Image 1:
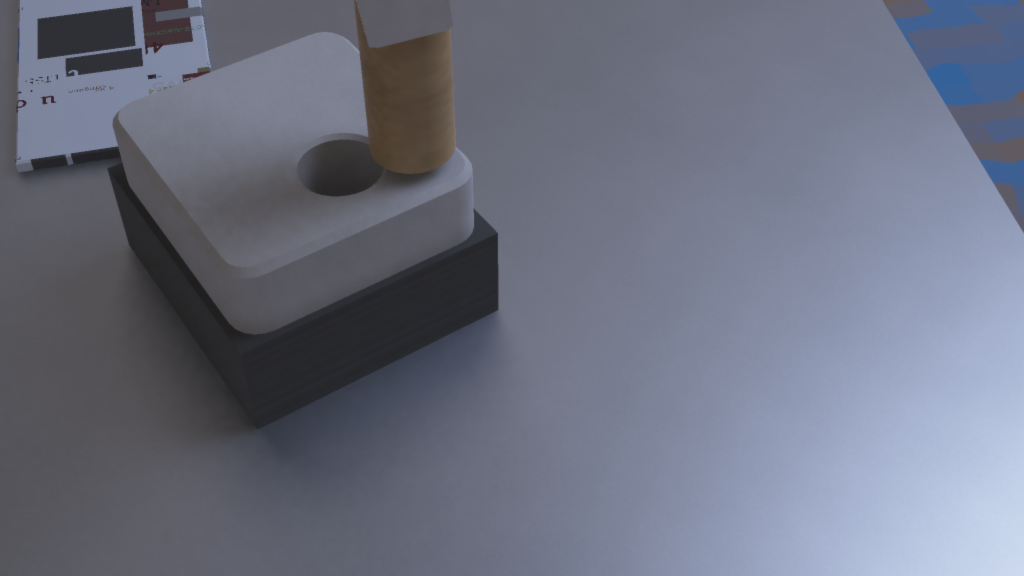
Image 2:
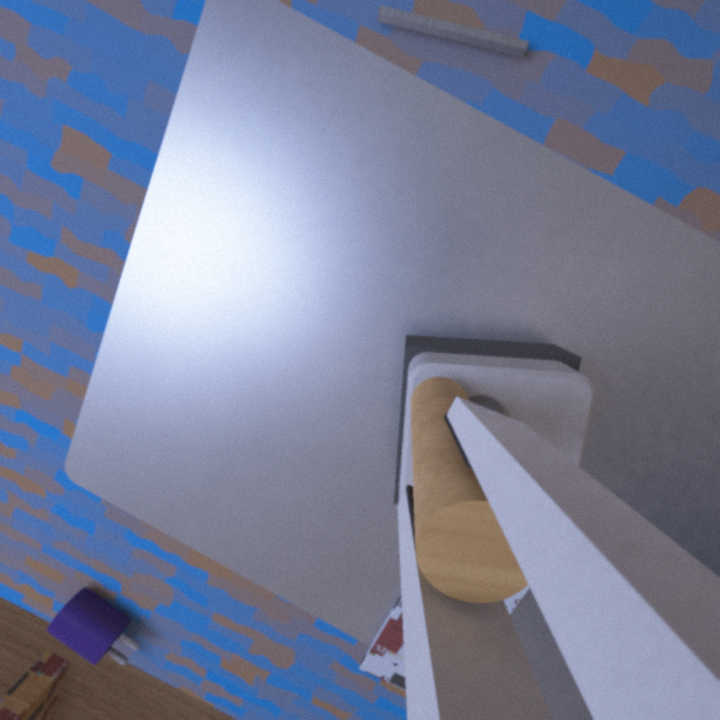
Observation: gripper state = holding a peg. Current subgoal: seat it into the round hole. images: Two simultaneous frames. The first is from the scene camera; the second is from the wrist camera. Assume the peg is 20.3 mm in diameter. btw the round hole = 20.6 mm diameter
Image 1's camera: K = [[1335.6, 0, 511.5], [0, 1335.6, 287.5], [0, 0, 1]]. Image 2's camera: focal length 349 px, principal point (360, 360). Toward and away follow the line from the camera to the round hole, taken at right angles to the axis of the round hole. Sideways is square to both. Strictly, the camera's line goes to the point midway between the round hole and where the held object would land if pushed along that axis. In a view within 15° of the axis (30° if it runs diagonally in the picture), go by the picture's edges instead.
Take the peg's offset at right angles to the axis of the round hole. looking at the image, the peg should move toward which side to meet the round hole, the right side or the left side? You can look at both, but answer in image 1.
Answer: the left side
